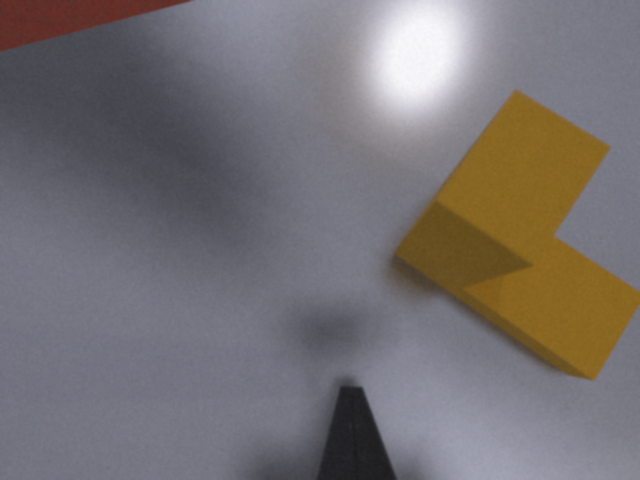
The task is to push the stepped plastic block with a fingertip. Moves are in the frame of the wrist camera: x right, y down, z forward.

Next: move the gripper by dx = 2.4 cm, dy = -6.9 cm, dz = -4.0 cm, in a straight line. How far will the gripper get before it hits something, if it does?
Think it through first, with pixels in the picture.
Path of the gripper's tip: (350, 398) to (466, 168)
Height above the table: 1.0 cm to 6.3 cm
After 6.1 cm, a finger hits the stepped plastic block at (444, 228).
Answer: About 6.1 cm
